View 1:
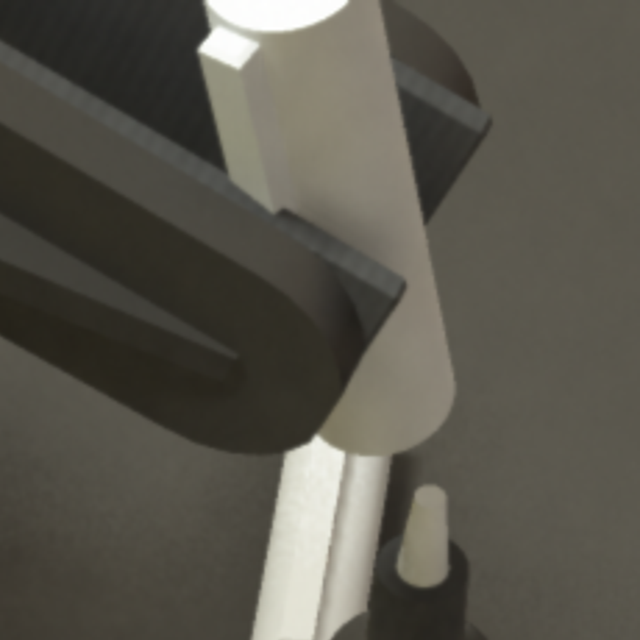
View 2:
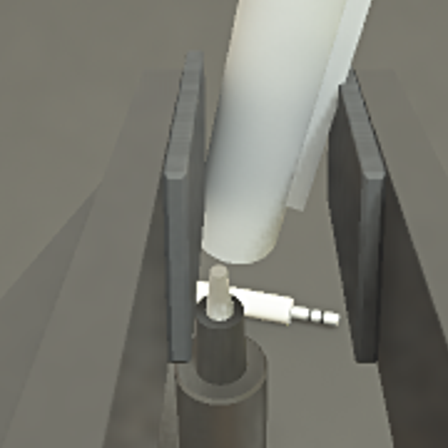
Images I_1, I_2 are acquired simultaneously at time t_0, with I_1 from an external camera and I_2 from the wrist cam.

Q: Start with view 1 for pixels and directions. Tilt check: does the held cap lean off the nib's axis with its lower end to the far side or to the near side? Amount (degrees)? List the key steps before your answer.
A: Lower end at (379, 397)
30 mm back along its center line: (325, 152)
If it were straight, that would be at (405, 120)
The difference has a component of 32.7 px to the near side
At about 9.55 px/mm, that's 32.7 / 9.55 = 3.4 mm
Its back end leans asin(3.4 / 30) = 7° that way, so its lower end points to the far side
=> Far side, 7°

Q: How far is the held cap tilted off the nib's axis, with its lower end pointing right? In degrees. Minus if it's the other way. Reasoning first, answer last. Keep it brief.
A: Lower end at (379, 397)
30 mm back along its center line: (325, 152)
If it were straight, that would be at (405, 120)
The difference has a component of 75.9 px left
At about 13.6 px/mm, that's 75.9 / 13.6 = 5.6 mm
Its back end leans asin(5.6 / 30) = 11° that way, so its lower end points right
=> 11

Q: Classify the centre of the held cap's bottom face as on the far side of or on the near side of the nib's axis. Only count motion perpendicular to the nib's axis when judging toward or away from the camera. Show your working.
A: View 1: lower end at (379, 397), nib at (430, 496)
View 2: lower end at (235, 230), nib at (218, 271)
Let g be the gap along the axis, d the offset away from view 1's camera, and s the offset to the right in view 1
s ≈ -4.8 mm
In view 1 it looks 7.4 mm out along the axis: 0.67 g + 0.75 d + 0.01 s = 7.4
In view 2 it looks 2.5 mm across the axis (right is positive): -0.97 d - 0.24 s = 2.5
Solving: g = 12.7 mm, d = -1.4 mm
=> Near side
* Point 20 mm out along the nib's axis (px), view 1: (448, 326)
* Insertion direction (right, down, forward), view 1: [-0.02, 0.61, 0.79]
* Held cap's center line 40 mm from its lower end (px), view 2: (288, 19)
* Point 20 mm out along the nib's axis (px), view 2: (216, 171)
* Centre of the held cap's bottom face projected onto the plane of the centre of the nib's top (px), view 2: (236, 292)
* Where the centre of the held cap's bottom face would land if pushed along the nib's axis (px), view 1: (369, 503)
